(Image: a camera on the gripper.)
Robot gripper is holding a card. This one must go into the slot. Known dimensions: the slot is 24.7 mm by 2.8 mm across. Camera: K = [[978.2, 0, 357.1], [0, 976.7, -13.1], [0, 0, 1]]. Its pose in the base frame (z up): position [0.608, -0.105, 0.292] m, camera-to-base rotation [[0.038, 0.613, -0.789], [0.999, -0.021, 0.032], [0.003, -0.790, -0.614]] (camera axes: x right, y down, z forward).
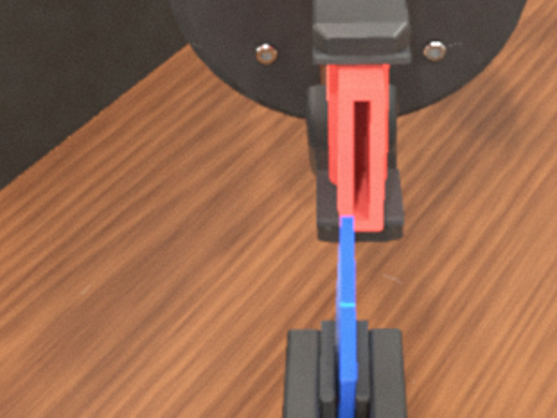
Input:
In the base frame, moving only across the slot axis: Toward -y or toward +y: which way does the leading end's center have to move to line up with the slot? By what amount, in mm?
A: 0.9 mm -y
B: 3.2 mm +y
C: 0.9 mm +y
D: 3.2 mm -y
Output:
B
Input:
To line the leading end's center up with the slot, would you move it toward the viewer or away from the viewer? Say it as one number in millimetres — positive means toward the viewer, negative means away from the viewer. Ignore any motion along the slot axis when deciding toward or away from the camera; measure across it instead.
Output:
17.3
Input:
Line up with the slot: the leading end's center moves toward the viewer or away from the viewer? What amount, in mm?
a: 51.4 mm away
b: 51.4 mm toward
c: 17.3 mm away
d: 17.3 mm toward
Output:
d
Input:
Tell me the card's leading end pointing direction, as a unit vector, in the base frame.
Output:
[-0.99, 0.02, -0.17]
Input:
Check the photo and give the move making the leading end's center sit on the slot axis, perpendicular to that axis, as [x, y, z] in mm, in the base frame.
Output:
[-2.9, 3.2, 17.2]
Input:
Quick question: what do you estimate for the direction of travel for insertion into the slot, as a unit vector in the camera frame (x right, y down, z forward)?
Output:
[-0.04, -0.47, 0.88]
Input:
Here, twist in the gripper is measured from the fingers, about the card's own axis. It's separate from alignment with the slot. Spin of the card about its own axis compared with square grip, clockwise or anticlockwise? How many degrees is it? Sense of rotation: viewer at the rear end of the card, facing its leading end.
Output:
clockwise, 3°
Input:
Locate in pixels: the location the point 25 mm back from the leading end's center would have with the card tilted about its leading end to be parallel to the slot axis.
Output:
[348, 397]
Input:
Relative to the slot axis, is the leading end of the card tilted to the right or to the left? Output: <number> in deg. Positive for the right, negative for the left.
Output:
1
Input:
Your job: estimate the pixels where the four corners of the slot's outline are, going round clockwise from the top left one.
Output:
[353, 100], [370, 100], [369, 220], [352, 220]
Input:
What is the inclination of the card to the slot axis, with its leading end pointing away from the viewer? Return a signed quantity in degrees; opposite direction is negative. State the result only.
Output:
0
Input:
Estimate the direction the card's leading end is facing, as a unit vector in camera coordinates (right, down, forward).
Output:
[-0.02, -0.47, 0.88]
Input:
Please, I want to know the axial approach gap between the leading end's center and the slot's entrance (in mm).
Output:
6.5 mm
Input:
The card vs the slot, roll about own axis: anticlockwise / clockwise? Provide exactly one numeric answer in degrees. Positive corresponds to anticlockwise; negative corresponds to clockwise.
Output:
-3
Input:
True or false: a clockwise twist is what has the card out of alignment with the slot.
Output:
True
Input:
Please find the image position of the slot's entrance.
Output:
[361, 162]
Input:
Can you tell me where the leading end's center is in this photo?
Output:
[344, 271]
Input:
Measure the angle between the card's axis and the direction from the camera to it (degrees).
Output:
44°
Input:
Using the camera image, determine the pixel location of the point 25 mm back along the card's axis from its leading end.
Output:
[344, 397]
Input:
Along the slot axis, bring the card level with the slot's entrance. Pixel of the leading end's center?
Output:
[343, 243]
